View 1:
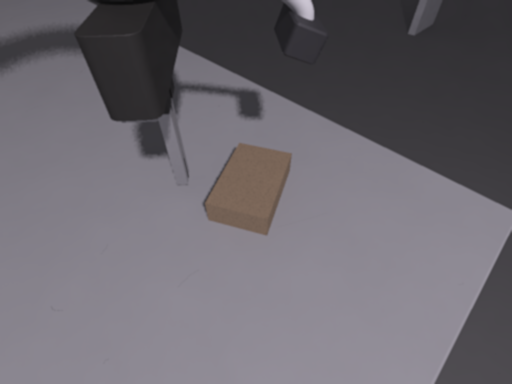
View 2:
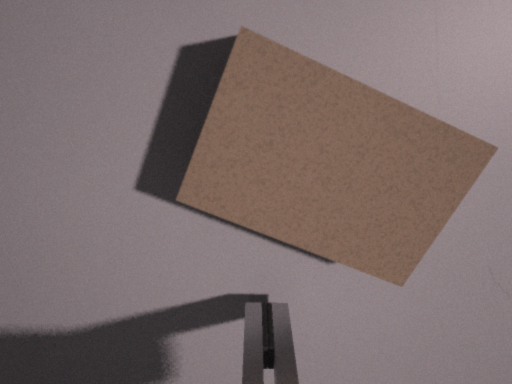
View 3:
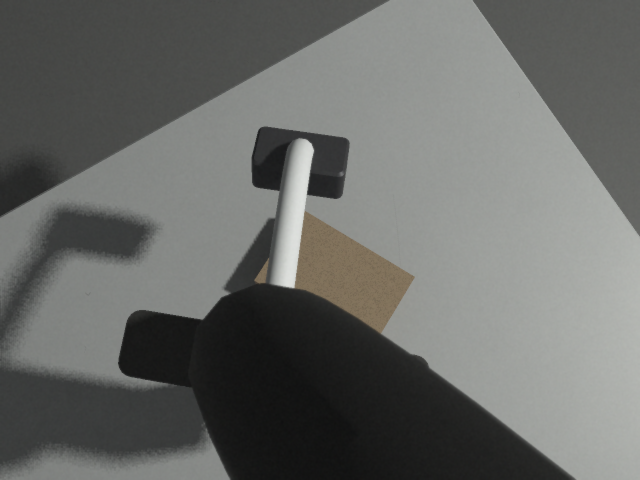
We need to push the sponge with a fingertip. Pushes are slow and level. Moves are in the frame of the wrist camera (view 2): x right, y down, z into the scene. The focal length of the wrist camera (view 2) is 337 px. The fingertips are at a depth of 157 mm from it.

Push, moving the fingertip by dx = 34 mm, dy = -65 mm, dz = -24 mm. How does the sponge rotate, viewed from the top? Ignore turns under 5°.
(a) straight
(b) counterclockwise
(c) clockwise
b

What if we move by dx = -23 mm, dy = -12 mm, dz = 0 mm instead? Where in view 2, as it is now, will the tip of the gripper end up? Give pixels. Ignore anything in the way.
[217, 285]

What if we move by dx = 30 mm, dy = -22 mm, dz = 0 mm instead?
[331, 263]

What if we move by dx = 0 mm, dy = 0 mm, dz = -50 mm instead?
[271, 367]
